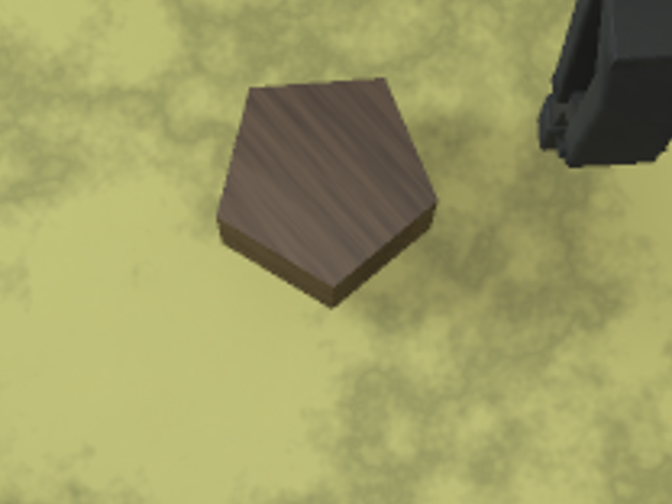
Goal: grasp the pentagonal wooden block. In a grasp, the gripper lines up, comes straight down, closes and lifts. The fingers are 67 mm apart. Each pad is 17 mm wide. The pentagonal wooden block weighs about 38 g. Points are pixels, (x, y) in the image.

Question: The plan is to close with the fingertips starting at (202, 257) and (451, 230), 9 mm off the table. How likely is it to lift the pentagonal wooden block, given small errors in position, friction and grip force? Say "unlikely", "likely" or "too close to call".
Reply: likely
